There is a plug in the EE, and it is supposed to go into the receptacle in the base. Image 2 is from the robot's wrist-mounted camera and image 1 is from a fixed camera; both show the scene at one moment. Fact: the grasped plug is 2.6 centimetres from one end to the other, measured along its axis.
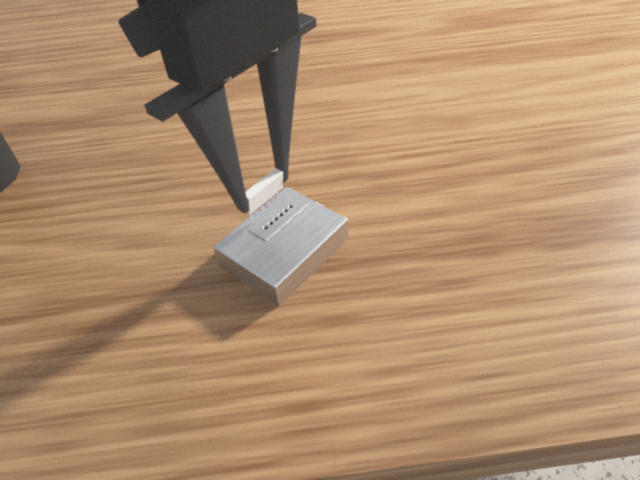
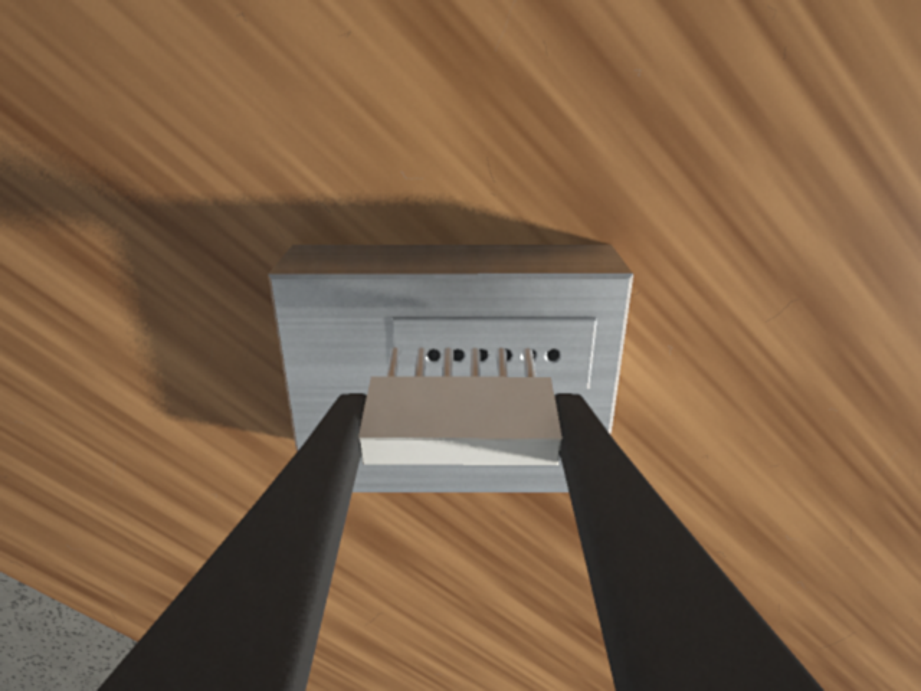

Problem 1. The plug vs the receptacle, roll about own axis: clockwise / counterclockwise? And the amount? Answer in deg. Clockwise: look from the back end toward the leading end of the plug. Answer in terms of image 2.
Clockwise, 0.1 degrees
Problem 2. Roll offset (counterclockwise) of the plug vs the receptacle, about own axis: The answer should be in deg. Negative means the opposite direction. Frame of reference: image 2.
-0.1
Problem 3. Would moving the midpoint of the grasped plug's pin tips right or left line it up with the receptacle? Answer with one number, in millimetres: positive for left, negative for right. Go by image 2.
-6
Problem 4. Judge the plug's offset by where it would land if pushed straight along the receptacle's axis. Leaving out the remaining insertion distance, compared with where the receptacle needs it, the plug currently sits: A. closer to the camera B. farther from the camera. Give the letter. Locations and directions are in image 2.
A
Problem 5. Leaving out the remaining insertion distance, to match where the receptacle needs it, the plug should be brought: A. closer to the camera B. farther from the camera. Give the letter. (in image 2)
B
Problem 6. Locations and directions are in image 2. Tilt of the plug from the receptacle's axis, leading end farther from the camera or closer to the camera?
Closer
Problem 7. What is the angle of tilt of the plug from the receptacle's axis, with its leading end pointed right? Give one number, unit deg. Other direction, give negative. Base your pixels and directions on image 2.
1.1
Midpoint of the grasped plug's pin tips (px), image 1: (263, 208)
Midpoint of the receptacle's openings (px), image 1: (278, 216)
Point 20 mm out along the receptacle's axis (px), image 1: (275, 195)
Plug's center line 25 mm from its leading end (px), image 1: (262, 184)
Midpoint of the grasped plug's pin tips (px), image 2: (461, 351)
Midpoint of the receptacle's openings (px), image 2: (493, 356)
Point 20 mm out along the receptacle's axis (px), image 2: (498, 408)
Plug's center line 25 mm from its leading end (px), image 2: (460, 447)
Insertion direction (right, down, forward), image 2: [0.00, -0.46, 0.89]
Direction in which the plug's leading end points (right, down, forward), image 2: [0.01, -0.60, 0.80]
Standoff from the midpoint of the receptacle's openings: 9 mm
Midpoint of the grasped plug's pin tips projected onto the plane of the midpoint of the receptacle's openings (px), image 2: (461, 330)
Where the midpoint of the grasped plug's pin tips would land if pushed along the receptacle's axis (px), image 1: (265, 218)
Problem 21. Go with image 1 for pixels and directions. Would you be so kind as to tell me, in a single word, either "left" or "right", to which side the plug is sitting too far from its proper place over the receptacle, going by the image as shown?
left
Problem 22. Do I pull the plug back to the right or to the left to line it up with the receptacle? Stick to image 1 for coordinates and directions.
right
